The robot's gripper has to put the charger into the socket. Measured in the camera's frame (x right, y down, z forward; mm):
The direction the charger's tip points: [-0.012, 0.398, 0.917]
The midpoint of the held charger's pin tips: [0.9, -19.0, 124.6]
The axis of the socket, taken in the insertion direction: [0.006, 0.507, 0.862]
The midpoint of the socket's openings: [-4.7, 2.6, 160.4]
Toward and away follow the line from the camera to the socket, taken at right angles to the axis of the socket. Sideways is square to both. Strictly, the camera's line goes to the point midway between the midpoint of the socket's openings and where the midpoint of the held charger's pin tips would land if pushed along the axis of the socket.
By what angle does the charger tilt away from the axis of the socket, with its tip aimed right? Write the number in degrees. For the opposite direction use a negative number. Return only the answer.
-0.8

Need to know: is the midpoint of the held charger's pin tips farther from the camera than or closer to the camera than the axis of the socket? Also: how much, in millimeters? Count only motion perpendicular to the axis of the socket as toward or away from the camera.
farther, 0.3 mm

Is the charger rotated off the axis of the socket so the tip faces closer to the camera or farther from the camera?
farther

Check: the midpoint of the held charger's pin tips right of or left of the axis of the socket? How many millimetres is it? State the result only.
right, 5.9 mm
